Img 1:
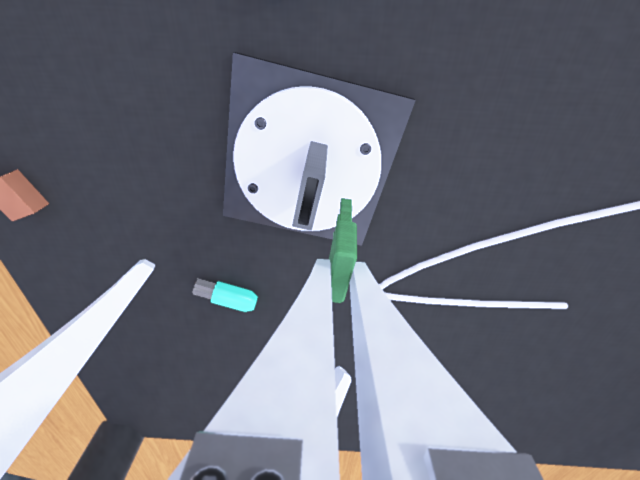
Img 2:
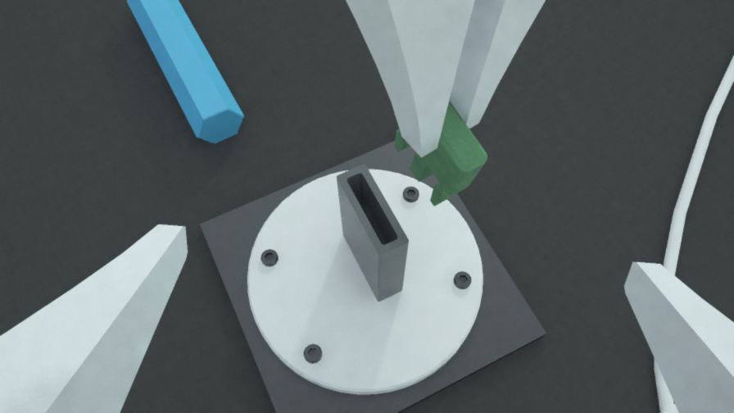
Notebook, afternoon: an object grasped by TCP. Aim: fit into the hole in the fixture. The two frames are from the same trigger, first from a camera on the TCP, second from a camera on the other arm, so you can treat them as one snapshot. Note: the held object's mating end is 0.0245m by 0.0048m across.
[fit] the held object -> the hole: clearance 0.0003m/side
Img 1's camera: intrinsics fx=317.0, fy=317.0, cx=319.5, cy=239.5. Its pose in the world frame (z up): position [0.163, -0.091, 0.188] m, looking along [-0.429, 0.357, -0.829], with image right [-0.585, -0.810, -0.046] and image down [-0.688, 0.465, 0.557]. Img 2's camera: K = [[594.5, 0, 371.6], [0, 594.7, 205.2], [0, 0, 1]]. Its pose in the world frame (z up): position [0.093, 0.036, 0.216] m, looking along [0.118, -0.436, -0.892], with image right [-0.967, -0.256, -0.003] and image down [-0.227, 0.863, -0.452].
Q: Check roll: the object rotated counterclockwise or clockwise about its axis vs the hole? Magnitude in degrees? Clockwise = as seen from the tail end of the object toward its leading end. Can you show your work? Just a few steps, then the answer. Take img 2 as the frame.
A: Across its leading end, its midline runs from (400, 142) to (440, 202)
Matched to the hole, that would run from (403, 140) to (438, 204)
So it's rolled about 5° counterclockwise
So: counterclockwise, 5°
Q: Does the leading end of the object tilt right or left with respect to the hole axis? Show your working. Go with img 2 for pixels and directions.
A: Leading end at (420, 172)
10 mm back along its center line: (426, 159)
If it were straight, that would be at (423, 154)
The difference has a component of 3.4 px right
At about 3.58 px/mm, that's 3.4 / 3.58 = 0.9 mm
Its tail end leans asin(0.9 / 10) = 5° that way, so its leading end points left
So: left
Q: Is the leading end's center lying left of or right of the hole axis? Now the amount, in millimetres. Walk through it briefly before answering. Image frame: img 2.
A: Leading end at (420, 172), hole at (371, 207)
Gap along the axis ≈ 8.3 mm
Pushed straight in, it lands at (418, 185)
Its miss has a component of 45.3 px right
Scale that way ≈ 3.28 px/mm
Offset = 45.3 / 3.28 = 13.8 mm
So: right, 13.8 mm
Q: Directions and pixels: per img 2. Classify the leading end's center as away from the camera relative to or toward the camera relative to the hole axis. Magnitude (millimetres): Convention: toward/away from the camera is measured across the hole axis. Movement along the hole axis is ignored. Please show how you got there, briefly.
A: Img 2: leading end at (420, 172), hole at (371, 207)
Img 1: leading end at (342, 218), hole at (307, 202)
Let g be the gap along the axis, d the offset away from img 2's camera, and s the offset to the right in img 2
s ≈ 13.8 mm
In img 2 it looks 10.5 mm out along the axis: 0.45 g + 0.89 d - 0.08 s = 10.5
In img 1 it looks 4.3 mm out along the axis: 0.46 g - 0.73 d + 0.5 s = 4.3
Solving: g = 8.3 mm, d = 8.8 mm
So: away, 8.8 mm
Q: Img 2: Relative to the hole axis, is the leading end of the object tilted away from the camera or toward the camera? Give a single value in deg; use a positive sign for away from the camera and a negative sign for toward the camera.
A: 8
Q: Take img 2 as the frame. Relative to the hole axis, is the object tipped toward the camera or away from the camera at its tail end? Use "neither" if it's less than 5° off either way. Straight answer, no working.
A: toward
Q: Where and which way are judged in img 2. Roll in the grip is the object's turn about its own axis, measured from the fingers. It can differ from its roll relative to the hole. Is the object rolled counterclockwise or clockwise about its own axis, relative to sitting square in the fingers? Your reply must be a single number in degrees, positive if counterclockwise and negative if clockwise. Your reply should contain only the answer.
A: -3
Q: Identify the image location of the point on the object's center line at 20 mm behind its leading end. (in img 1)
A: (340, 249)
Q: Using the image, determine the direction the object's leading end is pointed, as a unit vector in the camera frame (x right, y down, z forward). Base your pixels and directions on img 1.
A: [0.08, -0.69, 0.72]
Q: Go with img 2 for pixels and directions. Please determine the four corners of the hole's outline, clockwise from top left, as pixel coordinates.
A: (345, 178), (361, 172), (399, 238), (382, 245)
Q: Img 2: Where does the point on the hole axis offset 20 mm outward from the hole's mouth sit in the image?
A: (371, 174)
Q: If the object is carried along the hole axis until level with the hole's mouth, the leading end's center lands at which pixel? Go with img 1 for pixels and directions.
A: (342, 209)
